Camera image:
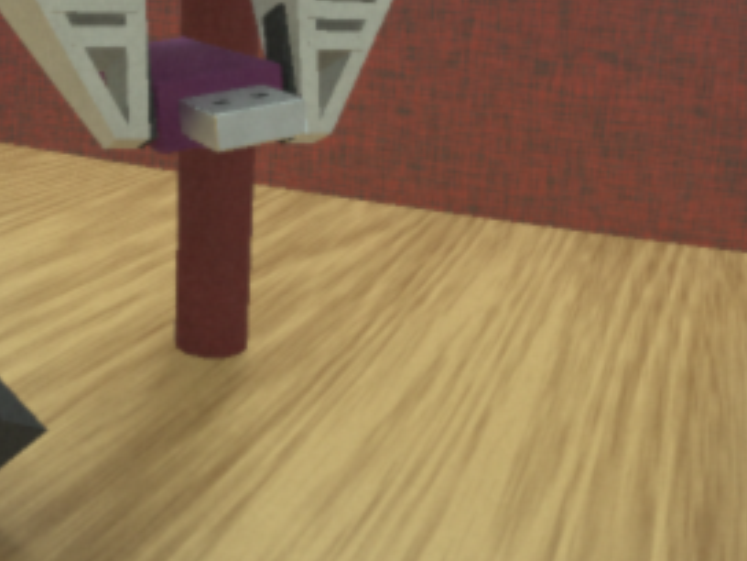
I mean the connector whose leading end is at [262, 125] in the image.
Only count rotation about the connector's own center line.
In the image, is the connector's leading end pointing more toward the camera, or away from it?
toward

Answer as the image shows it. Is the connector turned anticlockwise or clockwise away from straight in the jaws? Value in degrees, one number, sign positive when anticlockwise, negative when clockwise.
9

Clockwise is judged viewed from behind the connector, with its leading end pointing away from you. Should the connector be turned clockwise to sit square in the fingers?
no
